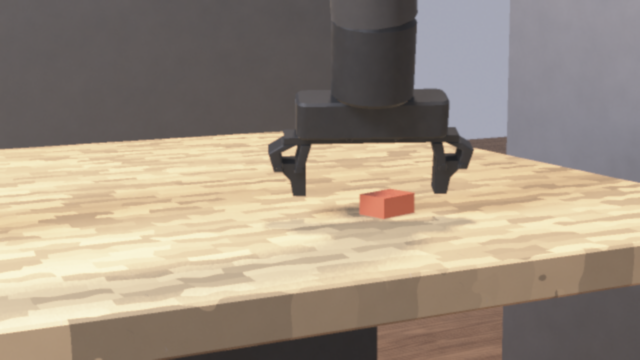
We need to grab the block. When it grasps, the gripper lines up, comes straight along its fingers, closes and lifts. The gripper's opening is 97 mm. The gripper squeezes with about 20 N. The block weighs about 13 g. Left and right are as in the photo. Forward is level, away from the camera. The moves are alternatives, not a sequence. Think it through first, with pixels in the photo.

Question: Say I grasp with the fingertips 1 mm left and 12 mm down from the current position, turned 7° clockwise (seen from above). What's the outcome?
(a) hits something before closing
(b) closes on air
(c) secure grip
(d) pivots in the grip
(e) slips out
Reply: Open fingertips: [304, 206] and [431, 206]
Their height above the table: 9 mm
Way in: clear.
The fingers overlap it by 7 mm from their tips.
They meet a corner or a slope.
That's too steep for friction to hold.
Answer: e

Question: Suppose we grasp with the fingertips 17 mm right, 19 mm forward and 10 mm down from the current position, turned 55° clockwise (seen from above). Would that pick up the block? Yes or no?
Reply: Open fingertips: [349, 191] and [433, 208]
Their height above the table: 11 mm
Way in: clear.
The fingers overlap it by 7 mm from their tips.
Width at the pads: 26 mm
Once gripped, the pads press on it head-on.
Weight: about 13 g
Center of mass: [387, 203]
The pads can hold that.
Answer: Yes

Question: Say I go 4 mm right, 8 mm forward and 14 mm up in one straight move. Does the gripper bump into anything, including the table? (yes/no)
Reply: Path of the gripper's tip: [369, 190] to [373, 171]
Height above the table: 21 mm to 35 mm
Nothing is in the way.
Answer: no

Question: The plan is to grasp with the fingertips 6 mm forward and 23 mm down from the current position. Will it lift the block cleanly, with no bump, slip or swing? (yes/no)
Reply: Open fingertips: [305, 220] and [430, 217]
Their height above the table: -2 mm
Way in: a finger hits the table at [433, 218].
Answer: no

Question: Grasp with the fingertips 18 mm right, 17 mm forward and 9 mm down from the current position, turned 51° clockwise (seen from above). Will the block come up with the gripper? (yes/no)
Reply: Open fingertips: [348, 189] and [438, 206]
Their height above the table: 13 mm
Way in: clear.
The fingers overlap it by 5 mm from their tips.
Width at the pads: 25 mm
Once gripped, the pads press on it head-on.
Weight: about 13 g
Center of mass: [387, 203]
The pads can hold that.
Answer: yes
